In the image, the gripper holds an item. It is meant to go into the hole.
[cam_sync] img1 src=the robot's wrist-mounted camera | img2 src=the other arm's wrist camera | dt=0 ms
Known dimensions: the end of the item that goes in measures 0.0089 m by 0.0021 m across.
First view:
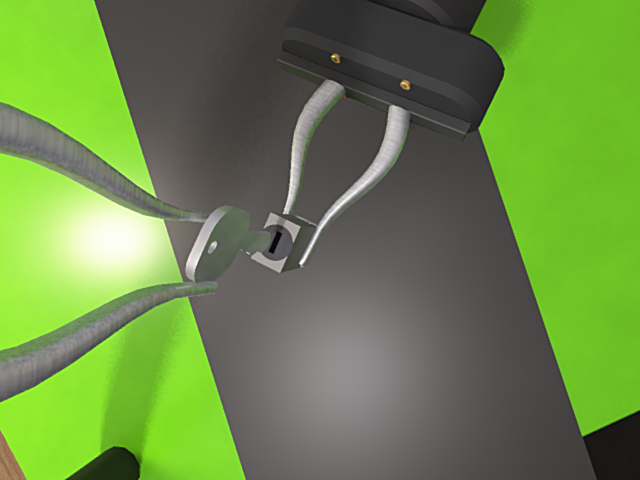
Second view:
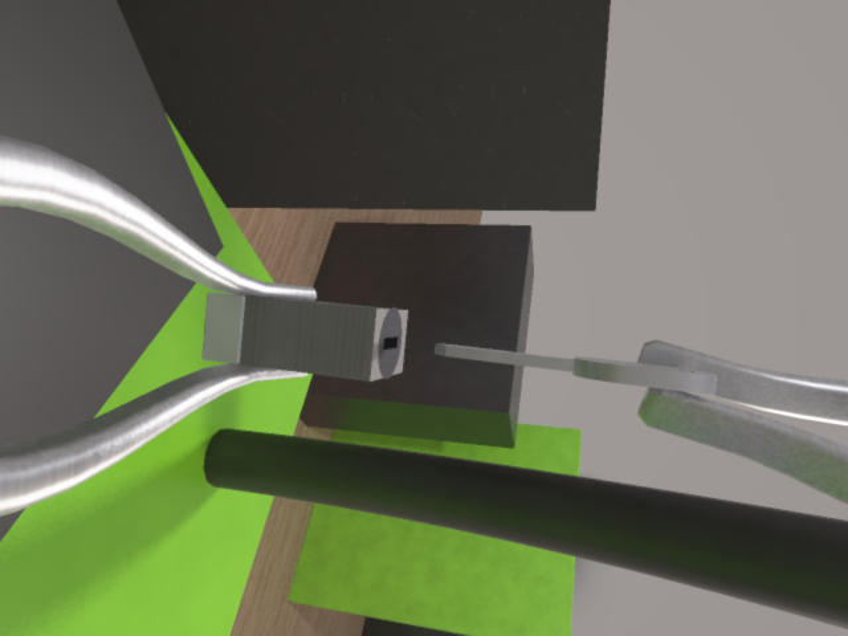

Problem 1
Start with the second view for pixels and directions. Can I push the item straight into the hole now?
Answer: Yes. It's lined up and straight, so guide it straight in.

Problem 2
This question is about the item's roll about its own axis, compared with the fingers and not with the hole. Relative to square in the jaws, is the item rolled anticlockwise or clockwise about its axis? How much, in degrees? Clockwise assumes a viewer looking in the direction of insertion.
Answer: Clockwise, 22.4°

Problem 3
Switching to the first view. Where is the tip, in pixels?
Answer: (266, 242)

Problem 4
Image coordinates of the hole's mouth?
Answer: (275, 242)

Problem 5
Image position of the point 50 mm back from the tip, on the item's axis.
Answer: (201, 245)

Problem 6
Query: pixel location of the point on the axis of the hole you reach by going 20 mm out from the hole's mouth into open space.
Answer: (256, 243)

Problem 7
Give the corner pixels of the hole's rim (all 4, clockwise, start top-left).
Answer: (277, 230), (282, 233), (273, 254), (268, 251)

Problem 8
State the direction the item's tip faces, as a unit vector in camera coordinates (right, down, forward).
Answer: [0.25, -0.01, 0.97]

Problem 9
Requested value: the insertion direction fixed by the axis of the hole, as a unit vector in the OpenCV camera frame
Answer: [0.25, -0.02, 0.97]

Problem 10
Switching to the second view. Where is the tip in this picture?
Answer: (436, 348)

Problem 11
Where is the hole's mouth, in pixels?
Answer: (390, 343)

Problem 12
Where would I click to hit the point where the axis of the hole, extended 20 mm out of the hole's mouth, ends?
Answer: (486, 353)

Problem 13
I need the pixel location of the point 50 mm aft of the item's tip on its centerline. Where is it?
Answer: (703, 381)

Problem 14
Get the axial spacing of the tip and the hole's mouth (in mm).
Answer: 9.8 mm

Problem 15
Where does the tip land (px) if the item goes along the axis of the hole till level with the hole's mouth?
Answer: (390, 343)

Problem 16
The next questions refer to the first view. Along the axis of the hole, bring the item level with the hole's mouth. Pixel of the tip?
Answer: (275, 242)
